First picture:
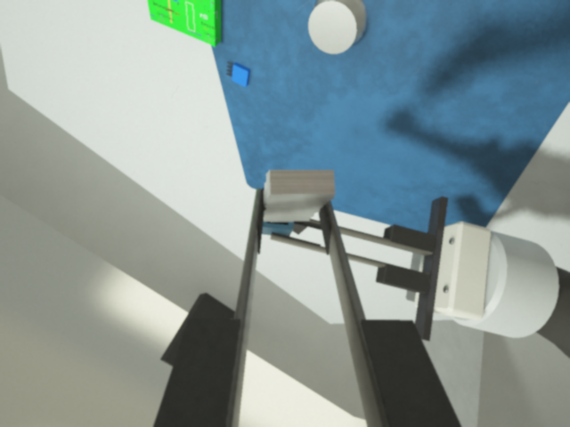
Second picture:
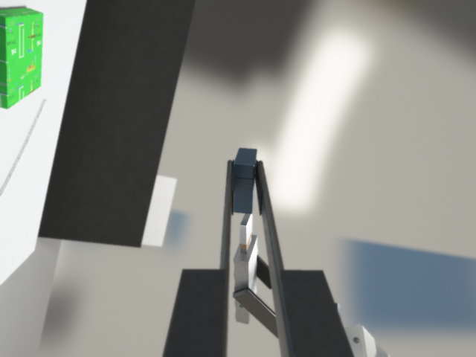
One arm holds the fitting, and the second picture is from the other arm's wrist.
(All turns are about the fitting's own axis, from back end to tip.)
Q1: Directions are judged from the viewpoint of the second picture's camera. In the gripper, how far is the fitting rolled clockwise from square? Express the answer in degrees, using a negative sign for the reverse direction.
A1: 2
